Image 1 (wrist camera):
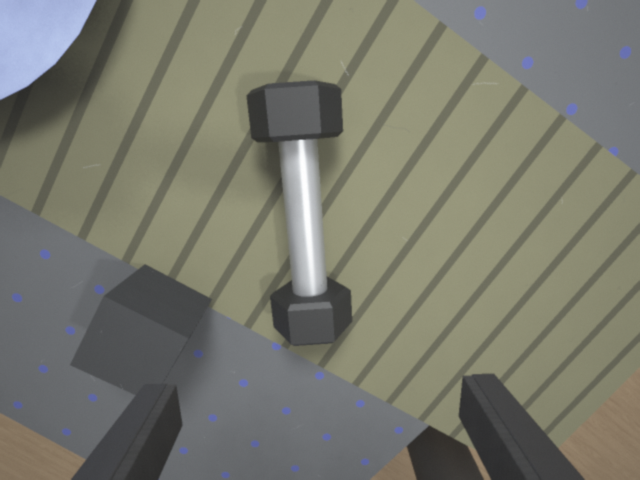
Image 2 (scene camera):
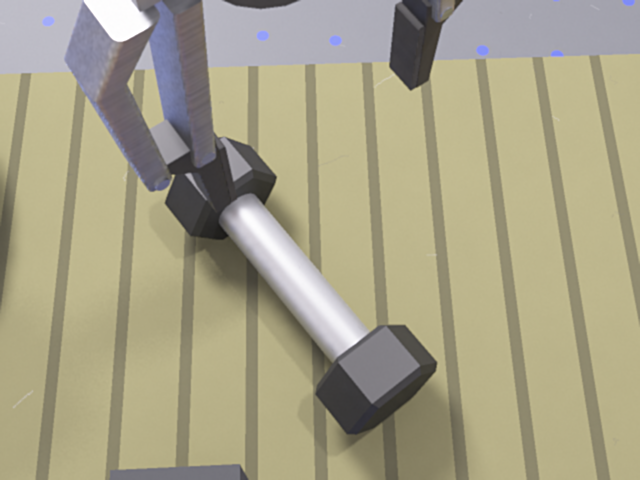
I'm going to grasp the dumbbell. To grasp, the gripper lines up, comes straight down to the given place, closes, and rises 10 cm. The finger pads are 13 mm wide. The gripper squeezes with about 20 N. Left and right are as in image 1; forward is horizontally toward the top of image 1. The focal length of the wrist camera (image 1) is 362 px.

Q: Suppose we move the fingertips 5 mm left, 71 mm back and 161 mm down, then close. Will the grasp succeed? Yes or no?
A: No

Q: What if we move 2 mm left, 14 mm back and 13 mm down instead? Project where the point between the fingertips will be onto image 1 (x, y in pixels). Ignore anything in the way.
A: [312, 409]

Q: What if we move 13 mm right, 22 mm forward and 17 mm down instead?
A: [366, 292]

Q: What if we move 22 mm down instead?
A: [319, 351]
